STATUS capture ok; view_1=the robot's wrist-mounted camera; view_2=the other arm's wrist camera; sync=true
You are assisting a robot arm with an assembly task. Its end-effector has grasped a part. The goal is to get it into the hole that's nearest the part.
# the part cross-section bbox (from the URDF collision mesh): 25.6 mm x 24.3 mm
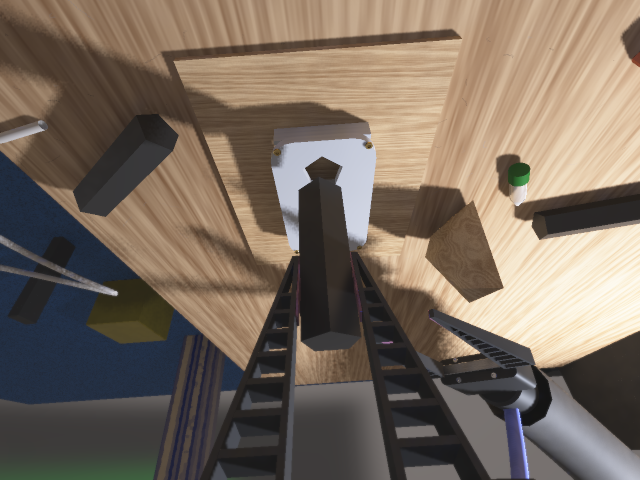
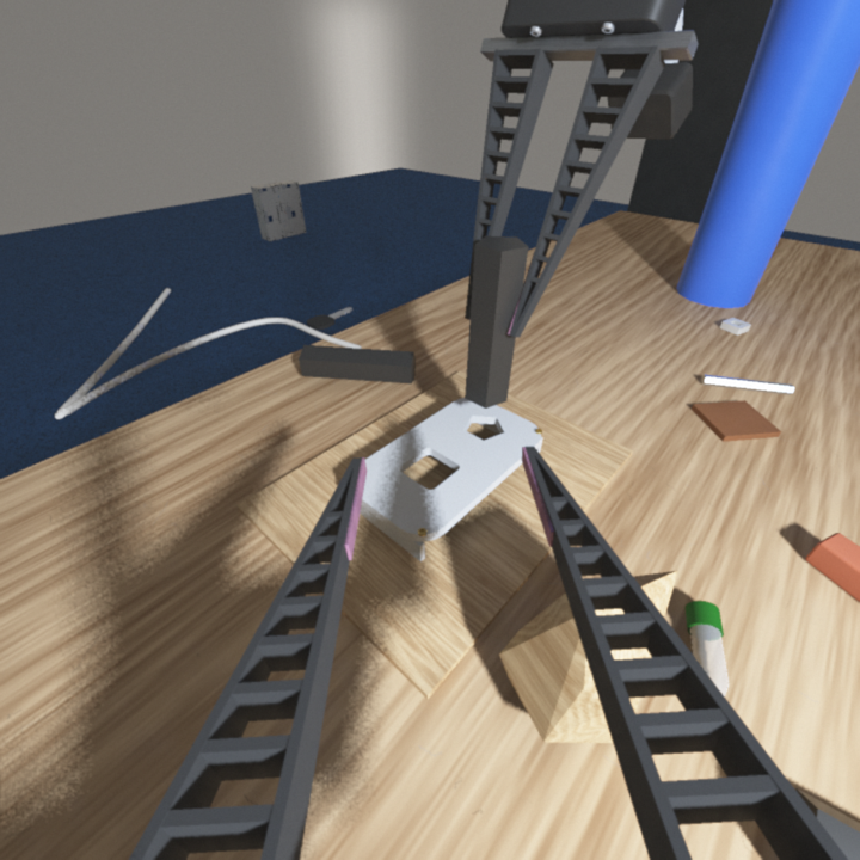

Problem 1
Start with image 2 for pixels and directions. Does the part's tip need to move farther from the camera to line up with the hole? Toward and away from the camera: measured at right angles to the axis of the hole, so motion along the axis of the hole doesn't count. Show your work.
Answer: Image 2: tip at (485, 396), hole at (484, 426)
Image 1: tip at (320, 193), hole at (322, 173)
Let g be the gap along the axis, d the offset away from image 2's camera, and s the offset to the right in image 2
s ≈ -0.8 mm
In image 2 it looks 19.1 mm out along the axis: 0.79 g + 0.62 d = 19.1
In image 1 it looks 11.9 mm out along the axis: 0.66 g - 0.63 d - 0.41 s = 11.9
Solving: g = 21.2 mm, d = 3.8 mm
So: No

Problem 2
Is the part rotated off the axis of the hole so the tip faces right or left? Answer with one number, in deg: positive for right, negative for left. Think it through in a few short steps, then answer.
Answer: Tip at (485, 396)
50 mm back along its center line: (493, 320)
If it were straight, that would be at (493, 320)
The difference has a component of 0.6 px right
At about 1.84 px/mm, that's 0.6 / 1.84 = 0.3 mm
Its back end leans asin(0.3 / 50) = 0° that way
So: 0

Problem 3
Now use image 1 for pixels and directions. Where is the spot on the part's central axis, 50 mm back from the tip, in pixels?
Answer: (325, 263)

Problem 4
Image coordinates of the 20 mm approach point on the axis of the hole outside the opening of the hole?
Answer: (324, 195)

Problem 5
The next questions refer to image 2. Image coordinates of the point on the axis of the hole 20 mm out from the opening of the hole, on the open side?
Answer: (486, 401)

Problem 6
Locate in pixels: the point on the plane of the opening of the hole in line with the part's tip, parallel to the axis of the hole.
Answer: (483, 423)

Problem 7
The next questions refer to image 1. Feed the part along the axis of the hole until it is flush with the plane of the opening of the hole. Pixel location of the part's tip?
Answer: (318, 170)

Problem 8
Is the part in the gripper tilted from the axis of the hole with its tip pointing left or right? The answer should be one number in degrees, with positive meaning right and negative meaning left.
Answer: 0
